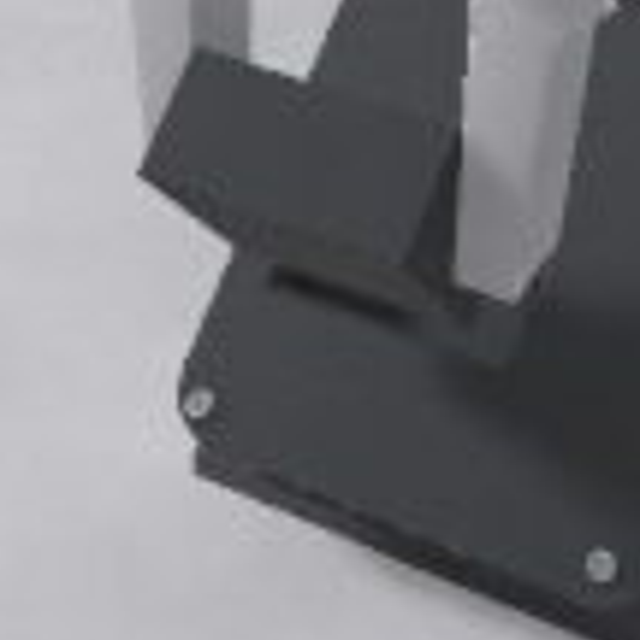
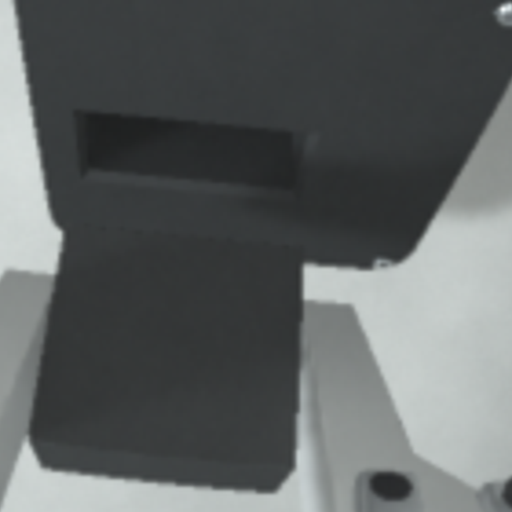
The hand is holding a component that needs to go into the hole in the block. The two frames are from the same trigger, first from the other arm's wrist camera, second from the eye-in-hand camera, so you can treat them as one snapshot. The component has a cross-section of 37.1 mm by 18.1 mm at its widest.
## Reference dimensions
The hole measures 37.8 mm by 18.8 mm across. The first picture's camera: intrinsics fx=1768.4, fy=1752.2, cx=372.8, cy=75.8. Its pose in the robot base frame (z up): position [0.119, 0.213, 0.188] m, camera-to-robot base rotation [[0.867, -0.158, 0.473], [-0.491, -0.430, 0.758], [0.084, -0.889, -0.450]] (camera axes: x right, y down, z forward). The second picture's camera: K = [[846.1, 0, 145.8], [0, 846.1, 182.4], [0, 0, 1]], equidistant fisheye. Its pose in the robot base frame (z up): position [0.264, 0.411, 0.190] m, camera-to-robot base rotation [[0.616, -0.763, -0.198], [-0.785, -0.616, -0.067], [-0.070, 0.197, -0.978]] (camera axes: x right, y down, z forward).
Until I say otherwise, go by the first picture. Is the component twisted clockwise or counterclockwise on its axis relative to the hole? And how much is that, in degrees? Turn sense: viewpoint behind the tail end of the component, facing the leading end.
0°

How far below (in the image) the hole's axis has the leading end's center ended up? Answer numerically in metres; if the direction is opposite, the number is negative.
0.0000

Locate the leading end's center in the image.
x=372, y=228

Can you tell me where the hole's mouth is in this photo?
x=410, y=264

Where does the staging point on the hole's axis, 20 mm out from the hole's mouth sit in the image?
x=373, y=229

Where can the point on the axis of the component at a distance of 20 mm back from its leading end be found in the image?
x=330, y=186

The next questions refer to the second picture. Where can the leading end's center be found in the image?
x=181, y=261

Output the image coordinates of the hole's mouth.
x=192, y=158

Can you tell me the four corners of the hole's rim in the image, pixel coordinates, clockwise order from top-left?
x=82, y=116, x=309, y=138, x=291, y=197, x=88, y=176

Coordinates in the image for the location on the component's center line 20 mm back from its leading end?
x=169, y=377

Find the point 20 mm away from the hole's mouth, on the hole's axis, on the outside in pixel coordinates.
x=182, y=260

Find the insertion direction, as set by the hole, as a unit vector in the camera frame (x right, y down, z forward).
[0.11, -0.84, 0.53]

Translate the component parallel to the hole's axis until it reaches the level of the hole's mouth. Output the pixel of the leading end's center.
x=192, y=158

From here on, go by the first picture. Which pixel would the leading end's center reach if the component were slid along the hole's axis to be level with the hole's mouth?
x=410, y=264
